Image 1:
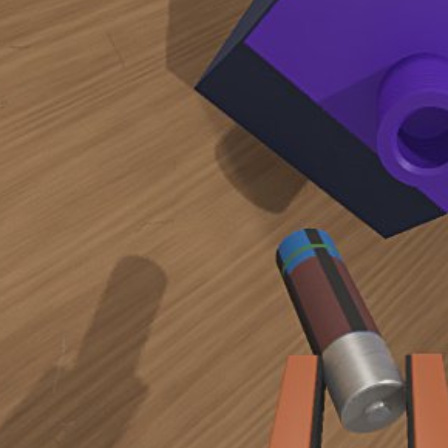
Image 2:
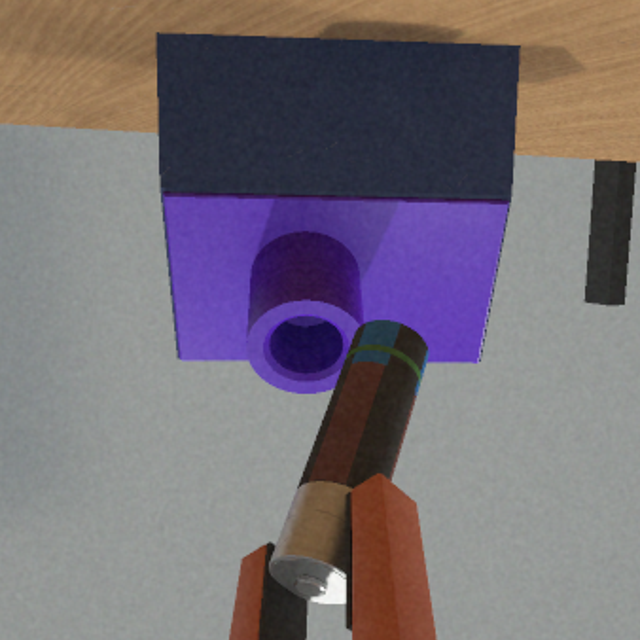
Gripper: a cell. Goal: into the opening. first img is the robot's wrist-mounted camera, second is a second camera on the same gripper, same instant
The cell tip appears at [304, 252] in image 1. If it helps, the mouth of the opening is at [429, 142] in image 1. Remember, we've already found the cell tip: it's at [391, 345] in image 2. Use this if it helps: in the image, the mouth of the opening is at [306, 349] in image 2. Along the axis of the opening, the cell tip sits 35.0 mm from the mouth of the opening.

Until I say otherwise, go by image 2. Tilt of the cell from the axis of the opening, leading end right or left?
right

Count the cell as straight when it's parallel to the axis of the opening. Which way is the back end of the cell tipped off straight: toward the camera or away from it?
The back end is tipped away from the camera.

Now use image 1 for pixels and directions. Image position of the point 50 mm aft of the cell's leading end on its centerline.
[376, 409]

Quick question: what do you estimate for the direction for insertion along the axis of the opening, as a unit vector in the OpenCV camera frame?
[-0.01, -0.60, 0.80]

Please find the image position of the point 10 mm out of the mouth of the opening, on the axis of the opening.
[431, 159]

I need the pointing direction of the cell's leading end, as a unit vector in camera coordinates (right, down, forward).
[-0.35, -0.62, 0.70]

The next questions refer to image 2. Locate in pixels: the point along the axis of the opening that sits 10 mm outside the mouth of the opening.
[306, 377]

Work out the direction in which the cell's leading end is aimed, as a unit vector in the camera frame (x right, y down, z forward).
[0.27, -0.77, 0.58]

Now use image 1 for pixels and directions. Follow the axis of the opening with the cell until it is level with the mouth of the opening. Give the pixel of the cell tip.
[315, 179]

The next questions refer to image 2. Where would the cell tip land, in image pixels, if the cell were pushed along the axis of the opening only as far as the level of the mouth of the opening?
[378, 242]

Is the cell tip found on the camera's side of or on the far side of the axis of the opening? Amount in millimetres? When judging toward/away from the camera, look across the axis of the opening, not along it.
camera's side, 27.8 mm

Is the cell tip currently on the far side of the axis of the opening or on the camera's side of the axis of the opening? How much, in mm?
camera's side, 27.8 mm
